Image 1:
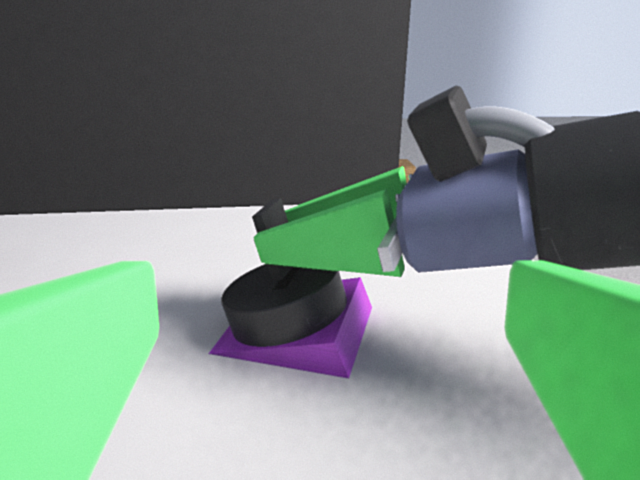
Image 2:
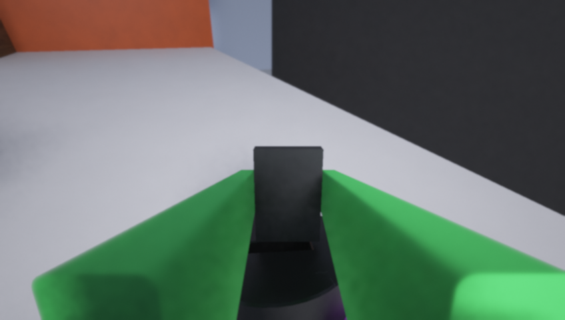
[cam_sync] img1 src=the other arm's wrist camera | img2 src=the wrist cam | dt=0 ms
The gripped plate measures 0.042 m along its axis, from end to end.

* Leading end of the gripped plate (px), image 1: (286, 269)
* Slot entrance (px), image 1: (286, 277)
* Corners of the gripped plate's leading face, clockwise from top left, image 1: (290, 260), (299, 259), (282, 279), (272, 280)
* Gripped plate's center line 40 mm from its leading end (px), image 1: (267, 209)
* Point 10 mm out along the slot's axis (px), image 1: (282, 262)
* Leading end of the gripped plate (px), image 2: (287, 237)
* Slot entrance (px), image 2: (278, 245)
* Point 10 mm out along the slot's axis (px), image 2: (278, 225)
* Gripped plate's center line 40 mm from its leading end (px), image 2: (288, 151)
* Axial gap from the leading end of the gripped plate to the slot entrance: 3 mm
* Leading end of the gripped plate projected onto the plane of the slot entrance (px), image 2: (287, 243)
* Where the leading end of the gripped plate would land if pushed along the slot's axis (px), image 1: (287, 274)
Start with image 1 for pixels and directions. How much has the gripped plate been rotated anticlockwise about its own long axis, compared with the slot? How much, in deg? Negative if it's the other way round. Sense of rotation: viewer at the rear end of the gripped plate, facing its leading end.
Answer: -5
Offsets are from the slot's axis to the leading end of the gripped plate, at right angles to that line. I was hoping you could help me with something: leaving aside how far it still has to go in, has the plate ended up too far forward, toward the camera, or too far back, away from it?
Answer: back
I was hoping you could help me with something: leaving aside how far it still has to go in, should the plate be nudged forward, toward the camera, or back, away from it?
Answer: forward
